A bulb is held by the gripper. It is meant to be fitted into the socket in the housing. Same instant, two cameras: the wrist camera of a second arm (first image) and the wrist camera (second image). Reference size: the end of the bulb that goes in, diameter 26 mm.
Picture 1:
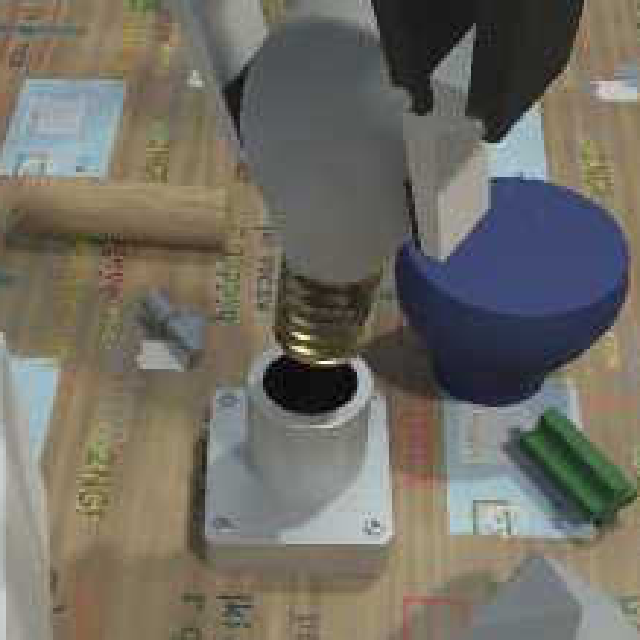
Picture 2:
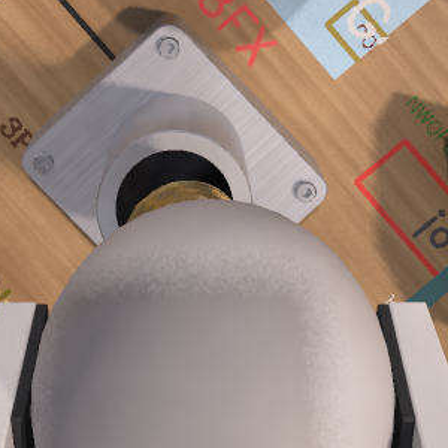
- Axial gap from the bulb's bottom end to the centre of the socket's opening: 17 mm
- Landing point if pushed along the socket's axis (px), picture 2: (185, 207)
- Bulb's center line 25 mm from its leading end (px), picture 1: (334, 252)

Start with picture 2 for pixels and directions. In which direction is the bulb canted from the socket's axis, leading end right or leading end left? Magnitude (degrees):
Left, 4°
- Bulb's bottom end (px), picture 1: (319, 335)

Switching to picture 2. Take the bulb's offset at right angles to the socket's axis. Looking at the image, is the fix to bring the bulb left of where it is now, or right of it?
The fix is to bring it left.

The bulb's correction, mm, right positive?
-2 mm
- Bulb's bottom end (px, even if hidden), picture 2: (185, 240)
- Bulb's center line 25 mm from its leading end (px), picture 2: (195, 291)
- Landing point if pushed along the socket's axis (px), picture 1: (316, 385)

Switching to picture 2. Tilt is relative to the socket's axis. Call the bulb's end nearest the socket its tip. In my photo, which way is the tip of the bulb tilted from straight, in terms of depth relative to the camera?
Away from the camera

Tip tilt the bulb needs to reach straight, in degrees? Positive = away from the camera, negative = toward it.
-4°
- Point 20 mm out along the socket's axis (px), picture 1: (312, 322)
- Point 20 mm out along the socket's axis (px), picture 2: (173, 247)
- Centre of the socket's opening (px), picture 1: (310, 381)
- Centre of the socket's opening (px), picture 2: (174, 207)

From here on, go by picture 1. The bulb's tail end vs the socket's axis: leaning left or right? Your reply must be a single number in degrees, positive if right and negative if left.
6

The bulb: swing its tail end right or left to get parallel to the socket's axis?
Left
